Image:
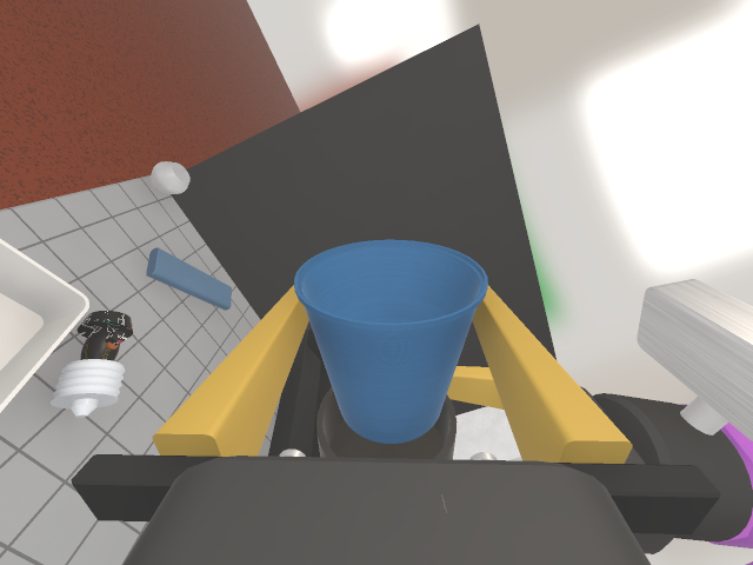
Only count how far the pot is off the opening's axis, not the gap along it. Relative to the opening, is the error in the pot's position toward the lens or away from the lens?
Away from the lens
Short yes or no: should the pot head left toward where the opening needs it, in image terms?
Yes
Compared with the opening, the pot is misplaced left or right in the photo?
Right
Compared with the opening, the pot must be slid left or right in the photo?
Left
